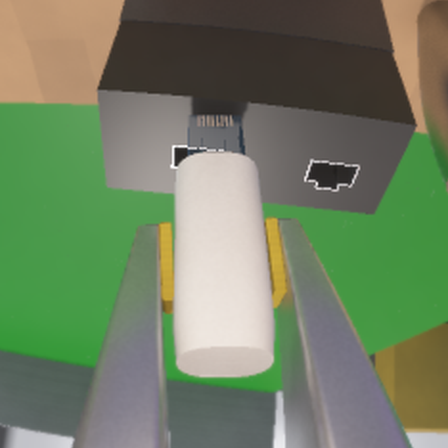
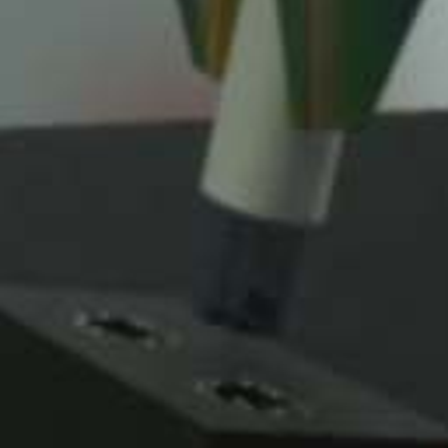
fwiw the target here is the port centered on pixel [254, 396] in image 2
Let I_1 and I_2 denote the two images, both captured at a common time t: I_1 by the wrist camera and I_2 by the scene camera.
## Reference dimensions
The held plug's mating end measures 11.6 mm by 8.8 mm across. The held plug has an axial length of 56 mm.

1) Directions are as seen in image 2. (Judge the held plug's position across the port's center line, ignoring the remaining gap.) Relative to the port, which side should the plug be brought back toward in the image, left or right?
Right

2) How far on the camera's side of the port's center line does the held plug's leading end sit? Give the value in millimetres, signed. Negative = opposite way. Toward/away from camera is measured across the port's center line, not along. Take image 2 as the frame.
-33.6

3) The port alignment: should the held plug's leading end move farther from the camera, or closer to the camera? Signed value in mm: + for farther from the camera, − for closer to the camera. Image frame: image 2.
-33.6

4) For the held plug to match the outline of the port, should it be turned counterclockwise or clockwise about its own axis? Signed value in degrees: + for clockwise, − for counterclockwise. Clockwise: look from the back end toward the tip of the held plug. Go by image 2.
2

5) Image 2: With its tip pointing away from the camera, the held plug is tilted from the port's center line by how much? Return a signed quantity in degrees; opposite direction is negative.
4

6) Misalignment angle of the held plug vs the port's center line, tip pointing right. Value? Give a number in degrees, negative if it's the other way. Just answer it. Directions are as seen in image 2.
-4

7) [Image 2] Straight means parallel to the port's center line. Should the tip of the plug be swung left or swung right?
It should be swung right.
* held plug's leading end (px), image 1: [214, 125]
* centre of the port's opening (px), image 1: [331, 173]
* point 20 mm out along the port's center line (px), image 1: [339, 238]
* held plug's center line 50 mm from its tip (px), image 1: [223, 329]
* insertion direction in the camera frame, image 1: [0.10, -0.80, 0.59]
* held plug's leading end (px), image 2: [235, 322]
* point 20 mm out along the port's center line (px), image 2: [280, 223]
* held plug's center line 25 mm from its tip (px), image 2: [277, 130]
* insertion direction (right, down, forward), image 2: [-0.15, 0.99, 0.02]
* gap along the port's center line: 2.3 mm
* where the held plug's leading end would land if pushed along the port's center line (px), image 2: [233, 340]
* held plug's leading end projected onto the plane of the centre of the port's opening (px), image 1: [214, 118]
